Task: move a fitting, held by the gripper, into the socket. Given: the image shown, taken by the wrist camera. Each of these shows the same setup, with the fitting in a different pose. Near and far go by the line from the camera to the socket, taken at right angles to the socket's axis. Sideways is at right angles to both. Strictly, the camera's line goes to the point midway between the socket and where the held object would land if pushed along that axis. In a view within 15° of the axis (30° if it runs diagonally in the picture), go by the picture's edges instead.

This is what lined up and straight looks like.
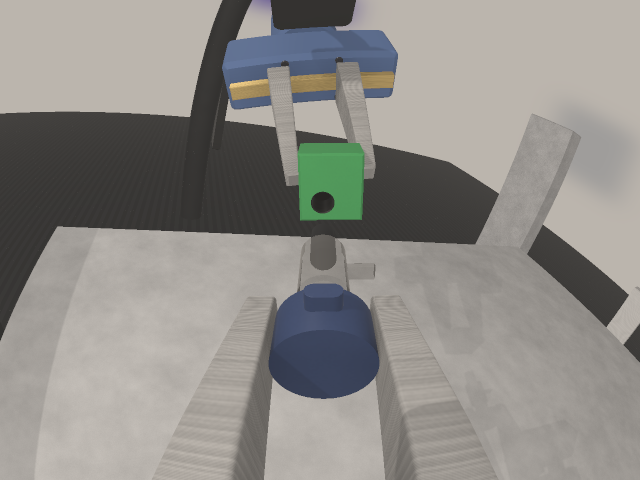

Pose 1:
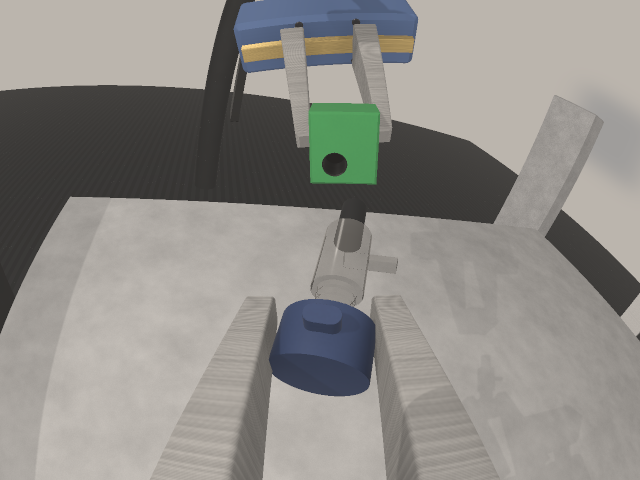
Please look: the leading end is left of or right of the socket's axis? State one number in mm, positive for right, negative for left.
7.4
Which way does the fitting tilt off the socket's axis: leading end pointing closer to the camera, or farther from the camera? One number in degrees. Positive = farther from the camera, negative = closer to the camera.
-11
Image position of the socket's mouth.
(334, 164)

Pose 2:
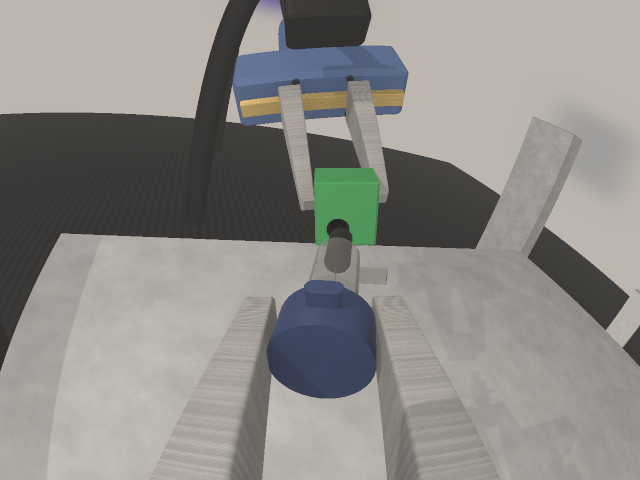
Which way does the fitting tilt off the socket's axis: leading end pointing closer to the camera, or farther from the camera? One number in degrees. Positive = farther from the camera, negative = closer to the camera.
3
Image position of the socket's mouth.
(337, 229)

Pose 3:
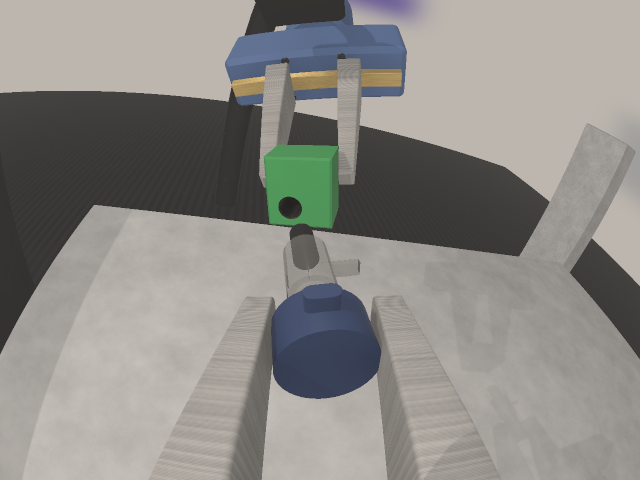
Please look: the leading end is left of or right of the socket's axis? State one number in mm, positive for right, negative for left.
8.5
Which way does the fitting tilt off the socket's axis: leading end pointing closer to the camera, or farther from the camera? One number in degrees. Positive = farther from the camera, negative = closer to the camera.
9
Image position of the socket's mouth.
(290, 208)

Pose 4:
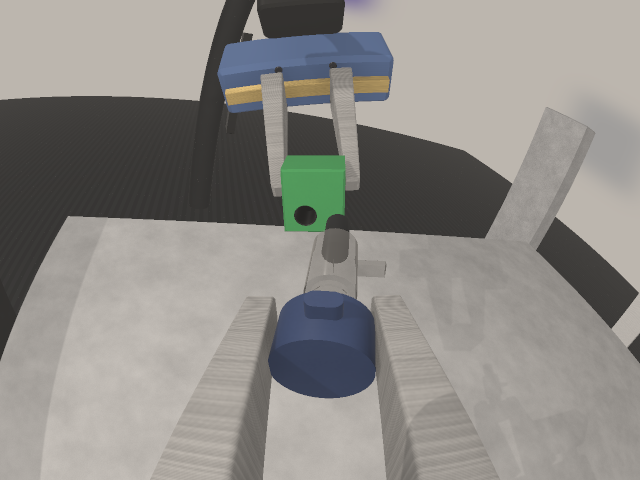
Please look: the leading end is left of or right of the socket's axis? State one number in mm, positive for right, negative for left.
13.3
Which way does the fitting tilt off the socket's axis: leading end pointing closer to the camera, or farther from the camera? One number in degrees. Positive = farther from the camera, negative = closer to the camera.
-3
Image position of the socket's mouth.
(305, 215)

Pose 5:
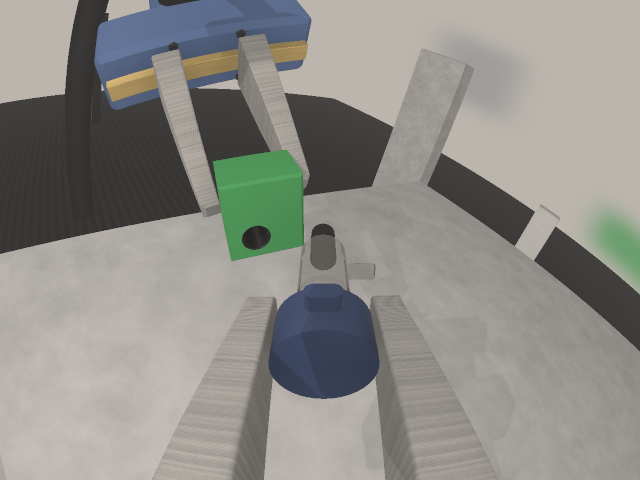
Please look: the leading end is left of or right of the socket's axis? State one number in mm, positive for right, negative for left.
22.1
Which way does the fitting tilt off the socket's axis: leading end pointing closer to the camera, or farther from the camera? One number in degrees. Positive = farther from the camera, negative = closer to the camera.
16
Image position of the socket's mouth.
(256, 238)

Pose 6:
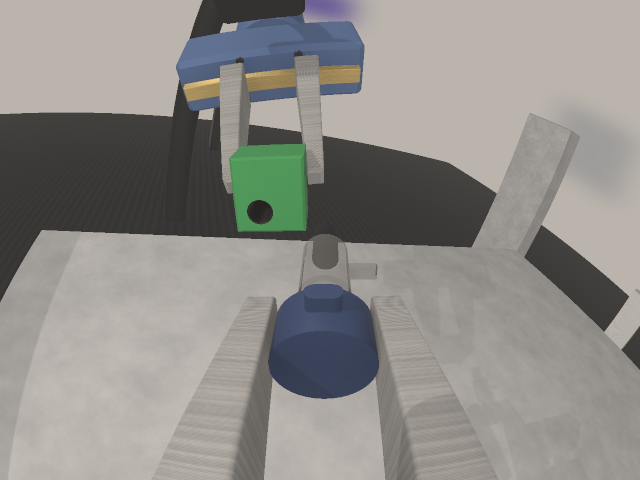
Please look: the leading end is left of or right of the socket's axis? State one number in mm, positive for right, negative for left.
25.6
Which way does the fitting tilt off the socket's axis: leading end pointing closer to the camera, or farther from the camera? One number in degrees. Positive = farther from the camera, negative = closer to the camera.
-1
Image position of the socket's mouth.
(259, 212)

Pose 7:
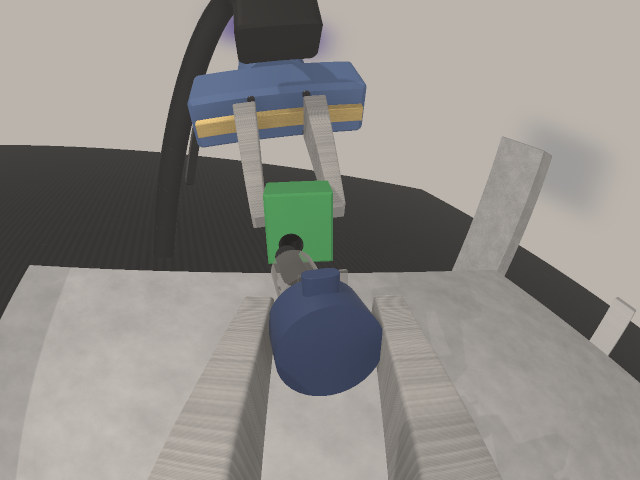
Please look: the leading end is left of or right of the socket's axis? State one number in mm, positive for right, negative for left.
-1.8
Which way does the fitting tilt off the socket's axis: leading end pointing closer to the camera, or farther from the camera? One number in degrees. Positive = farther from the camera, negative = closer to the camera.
6
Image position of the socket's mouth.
(291, 245)
